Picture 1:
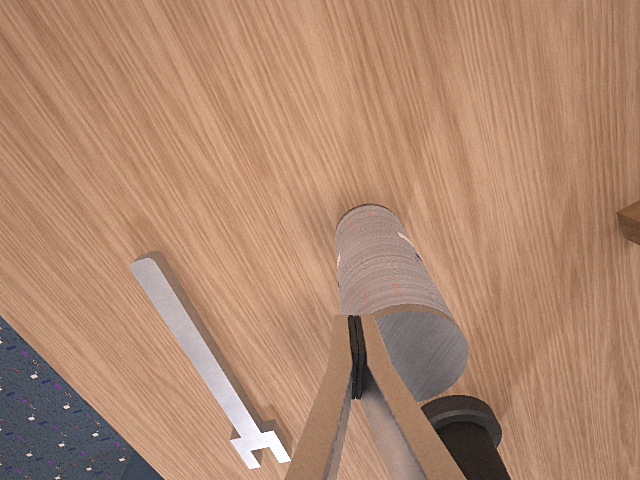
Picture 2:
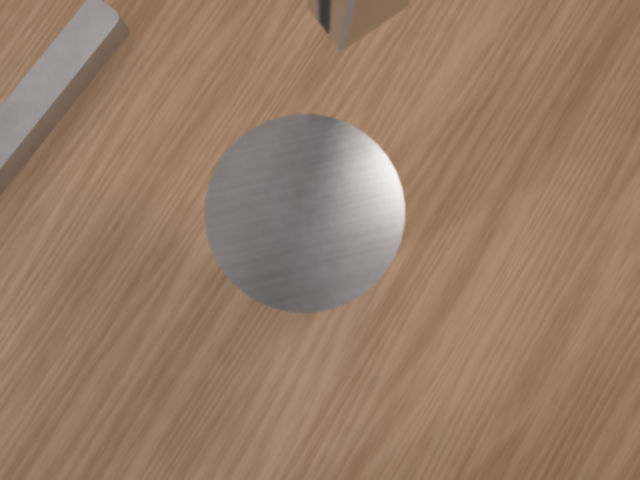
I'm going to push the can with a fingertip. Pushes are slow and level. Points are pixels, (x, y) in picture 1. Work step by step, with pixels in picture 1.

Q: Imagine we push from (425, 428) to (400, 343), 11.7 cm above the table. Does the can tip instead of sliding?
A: Center of mass: (381, 279)
The push is 11.7 cm up, and the edge of the base is 2.6 cm past the center of mass.
Tipping takes table friction over about 0.2, and most tables have more.
Answer: Yes.
